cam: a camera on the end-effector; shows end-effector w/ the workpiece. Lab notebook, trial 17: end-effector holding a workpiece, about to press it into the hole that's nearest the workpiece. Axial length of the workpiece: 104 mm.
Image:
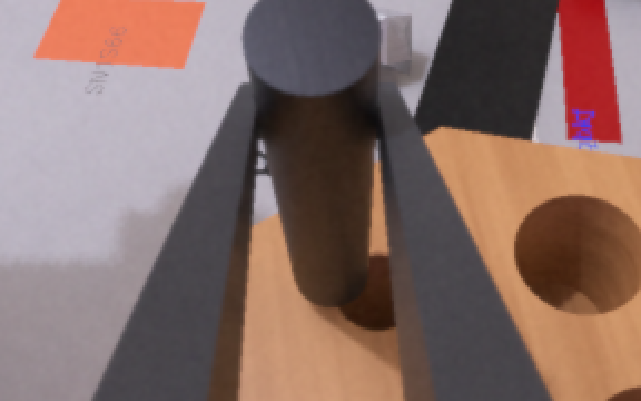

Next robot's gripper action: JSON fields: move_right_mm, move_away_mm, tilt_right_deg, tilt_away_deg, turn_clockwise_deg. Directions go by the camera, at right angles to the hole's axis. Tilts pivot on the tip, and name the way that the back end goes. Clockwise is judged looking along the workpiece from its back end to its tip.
{"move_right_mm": 11.1, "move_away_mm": -1.6, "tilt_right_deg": -1, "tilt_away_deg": 11, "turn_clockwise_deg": 0}
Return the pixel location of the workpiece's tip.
[330, 271]
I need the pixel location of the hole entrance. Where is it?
[378, 290]
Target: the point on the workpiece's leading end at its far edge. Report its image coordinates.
[329, 236]
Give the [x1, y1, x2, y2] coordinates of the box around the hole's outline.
[335, 253, 420, 329]
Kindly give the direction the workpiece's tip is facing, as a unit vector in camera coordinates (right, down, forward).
[-0.01, 0.52, 0.86]
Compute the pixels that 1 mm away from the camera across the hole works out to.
3.6
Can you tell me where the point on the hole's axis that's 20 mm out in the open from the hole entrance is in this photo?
[377, 251]
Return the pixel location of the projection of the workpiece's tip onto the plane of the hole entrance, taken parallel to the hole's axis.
[332, 287]
